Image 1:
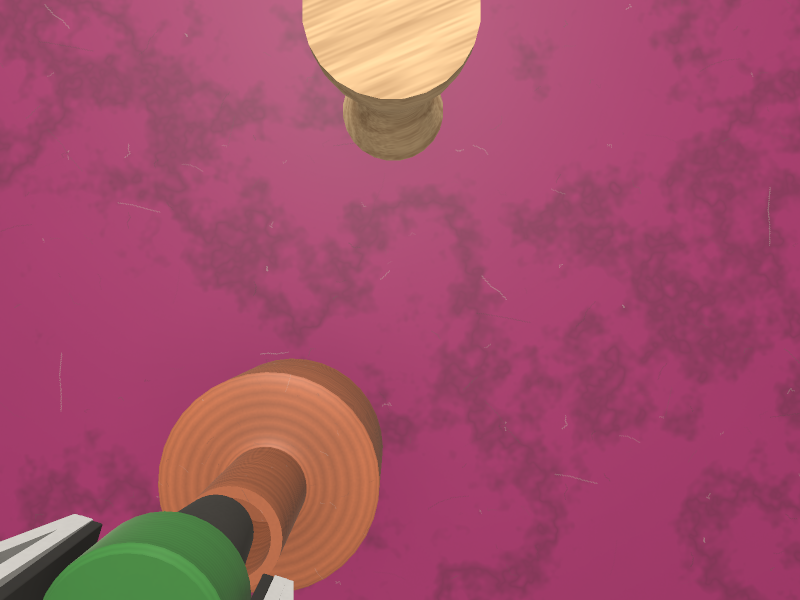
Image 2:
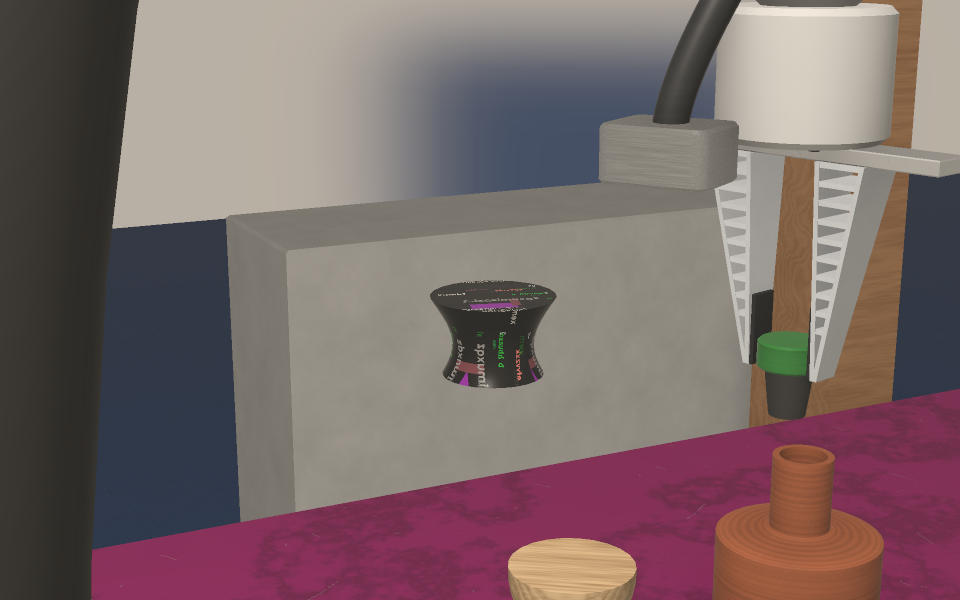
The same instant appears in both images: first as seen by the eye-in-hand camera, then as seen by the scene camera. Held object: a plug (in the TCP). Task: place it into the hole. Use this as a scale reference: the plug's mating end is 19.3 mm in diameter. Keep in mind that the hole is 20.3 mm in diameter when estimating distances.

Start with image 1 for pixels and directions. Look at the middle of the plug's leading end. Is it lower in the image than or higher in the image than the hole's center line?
Higher

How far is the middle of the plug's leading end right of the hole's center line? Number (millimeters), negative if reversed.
+4.5

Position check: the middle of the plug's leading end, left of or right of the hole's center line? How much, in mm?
Right, 4.5 mm

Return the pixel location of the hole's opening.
(229, 538)

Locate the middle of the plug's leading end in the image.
(215, 532)

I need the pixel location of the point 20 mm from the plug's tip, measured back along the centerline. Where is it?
(169, 591)

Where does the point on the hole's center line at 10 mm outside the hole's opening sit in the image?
(214, 560)

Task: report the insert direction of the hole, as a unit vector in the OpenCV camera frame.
[0.00, 0.00, 1.00]

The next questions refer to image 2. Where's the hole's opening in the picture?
(803, 455)

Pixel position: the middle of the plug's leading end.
(786, 413)

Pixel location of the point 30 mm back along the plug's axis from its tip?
(790, 344)

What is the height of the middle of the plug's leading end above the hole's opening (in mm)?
21.2 mm

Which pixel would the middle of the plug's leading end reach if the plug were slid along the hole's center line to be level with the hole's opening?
(783, 461)

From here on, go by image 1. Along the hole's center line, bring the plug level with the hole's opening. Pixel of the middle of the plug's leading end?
(247, 491)
